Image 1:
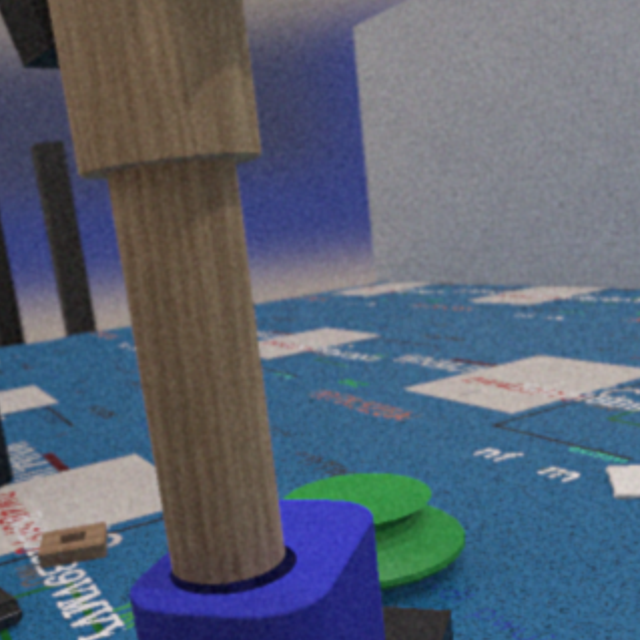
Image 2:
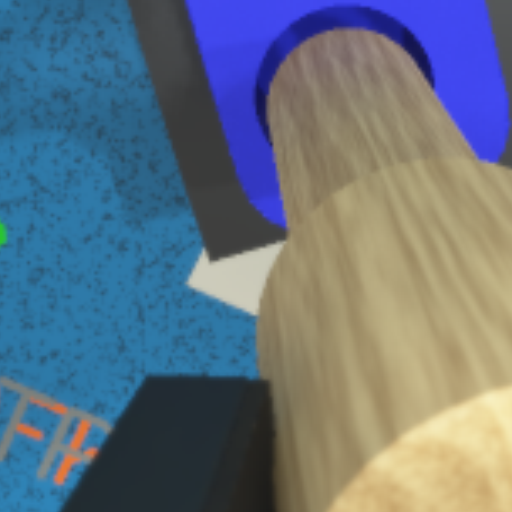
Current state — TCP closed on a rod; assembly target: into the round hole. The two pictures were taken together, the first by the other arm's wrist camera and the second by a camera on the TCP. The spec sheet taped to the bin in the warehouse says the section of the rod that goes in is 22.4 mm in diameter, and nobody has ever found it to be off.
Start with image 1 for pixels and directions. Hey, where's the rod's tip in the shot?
(228, 558)

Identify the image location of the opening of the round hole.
(233, 565)

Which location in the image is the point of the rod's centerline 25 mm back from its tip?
(210, 436)

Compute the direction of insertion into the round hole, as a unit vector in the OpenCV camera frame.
[0.12, 0.96, 0.25]

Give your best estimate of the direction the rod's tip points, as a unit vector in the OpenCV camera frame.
[0.12, 0.96, 0.25]

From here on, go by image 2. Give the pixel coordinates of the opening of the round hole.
(345, 95)

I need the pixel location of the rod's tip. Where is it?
(347, 107)

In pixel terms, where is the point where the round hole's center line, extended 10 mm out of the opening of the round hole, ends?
(353, 114)

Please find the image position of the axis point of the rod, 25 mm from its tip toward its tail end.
(369, 162)

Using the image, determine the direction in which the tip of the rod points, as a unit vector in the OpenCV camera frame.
[-0.23, -0.28, 0.93]

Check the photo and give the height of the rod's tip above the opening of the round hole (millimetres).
2.1

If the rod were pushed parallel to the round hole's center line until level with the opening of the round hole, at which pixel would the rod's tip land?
(346, 103)

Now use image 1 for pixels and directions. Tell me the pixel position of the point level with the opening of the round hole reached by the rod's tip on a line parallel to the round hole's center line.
(229, 567)

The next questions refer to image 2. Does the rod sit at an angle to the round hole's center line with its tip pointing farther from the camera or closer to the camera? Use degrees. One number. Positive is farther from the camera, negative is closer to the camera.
0

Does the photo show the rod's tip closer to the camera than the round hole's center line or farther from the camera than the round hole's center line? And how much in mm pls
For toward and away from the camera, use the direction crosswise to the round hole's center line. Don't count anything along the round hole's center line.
1.2 mm farther

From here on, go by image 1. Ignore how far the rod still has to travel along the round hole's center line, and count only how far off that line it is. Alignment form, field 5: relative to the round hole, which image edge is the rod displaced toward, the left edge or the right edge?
Left edge
